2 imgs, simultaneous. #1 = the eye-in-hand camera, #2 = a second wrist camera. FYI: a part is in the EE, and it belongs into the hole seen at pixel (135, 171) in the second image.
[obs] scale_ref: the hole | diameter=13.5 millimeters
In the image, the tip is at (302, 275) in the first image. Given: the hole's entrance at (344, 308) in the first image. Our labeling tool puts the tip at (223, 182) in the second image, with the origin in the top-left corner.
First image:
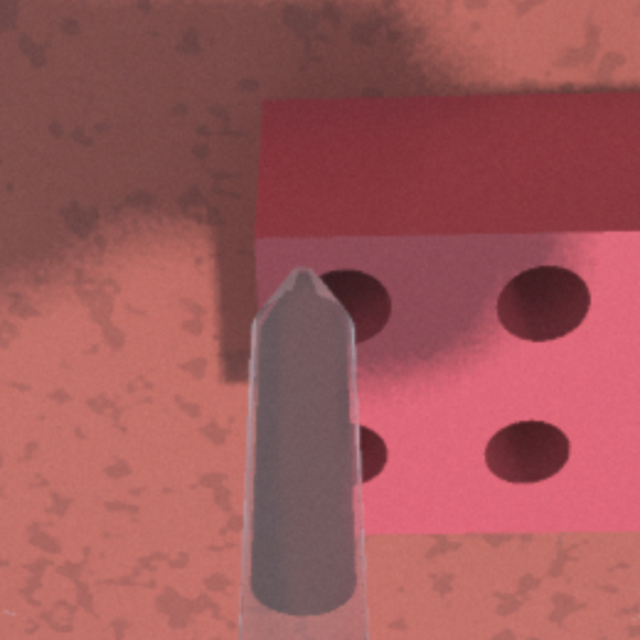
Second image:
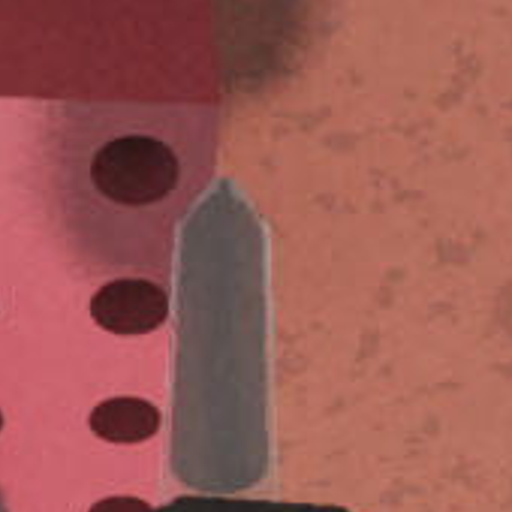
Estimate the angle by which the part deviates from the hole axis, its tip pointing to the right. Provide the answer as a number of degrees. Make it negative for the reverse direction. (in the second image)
4
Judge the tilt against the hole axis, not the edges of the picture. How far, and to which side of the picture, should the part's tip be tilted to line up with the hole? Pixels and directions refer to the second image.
4° to the left
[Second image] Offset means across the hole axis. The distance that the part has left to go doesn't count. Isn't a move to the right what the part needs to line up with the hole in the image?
No
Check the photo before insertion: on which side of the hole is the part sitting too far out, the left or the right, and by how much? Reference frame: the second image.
The right, 12.9 mm
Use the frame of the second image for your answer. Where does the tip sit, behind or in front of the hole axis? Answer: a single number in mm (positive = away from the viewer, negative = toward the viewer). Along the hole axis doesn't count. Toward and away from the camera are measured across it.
-4.5
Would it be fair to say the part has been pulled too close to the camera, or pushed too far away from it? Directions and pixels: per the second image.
pulled
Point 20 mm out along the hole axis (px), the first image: (348, 396)
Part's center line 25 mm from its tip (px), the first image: (303, 406)
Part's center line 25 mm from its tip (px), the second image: (221, 302)
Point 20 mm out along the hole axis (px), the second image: (136, 258)
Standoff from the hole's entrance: 9.8 mm
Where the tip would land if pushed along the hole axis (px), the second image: (219, 142)
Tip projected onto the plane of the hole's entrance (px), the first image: (303, 236)
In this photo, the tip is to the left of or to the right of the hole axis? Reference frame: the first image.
Left
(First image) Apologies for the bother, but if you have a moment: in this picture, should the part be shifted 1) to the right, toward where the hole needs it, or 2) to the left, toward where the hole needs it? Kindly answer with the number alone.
1
